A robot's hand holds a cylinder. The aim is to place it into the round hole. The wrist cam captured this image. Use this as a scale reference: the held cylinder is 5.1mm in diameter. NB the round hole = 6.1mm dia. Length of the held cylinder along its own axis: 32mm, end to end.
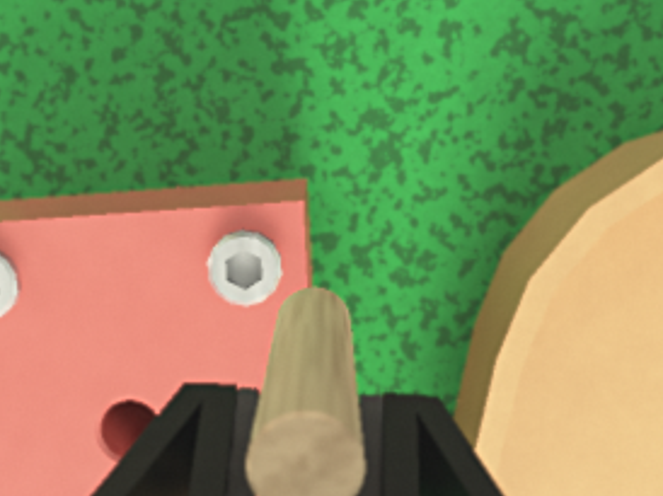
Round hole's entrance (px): [130, 431]
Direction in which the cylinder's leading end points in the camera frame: [0.13, -0.28, 0.95]
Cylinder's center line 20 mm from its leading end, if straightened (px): [308, 398]
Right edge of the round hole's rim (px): [161, 432]
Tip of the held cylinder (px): [313, 323]
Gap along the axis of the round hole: 26.4 mm
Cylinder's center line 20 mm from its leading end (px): [308, 398]
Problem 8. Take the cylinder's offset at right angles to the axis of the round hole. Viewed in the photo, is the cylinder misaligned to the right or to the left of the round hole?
Right
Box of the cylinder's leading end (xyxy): [276, 286, 350, 358]
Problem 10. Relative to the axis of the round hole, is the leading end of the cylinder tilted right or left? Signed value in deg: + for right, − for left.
0
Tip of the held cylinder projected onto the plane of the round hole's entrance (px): [316, 264]
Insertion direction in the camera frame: [0.13, -0.28, 0.95]
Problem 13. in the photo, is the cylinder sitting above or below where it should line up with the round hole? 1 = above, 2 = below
1
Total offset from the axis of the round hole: 23.8 mm
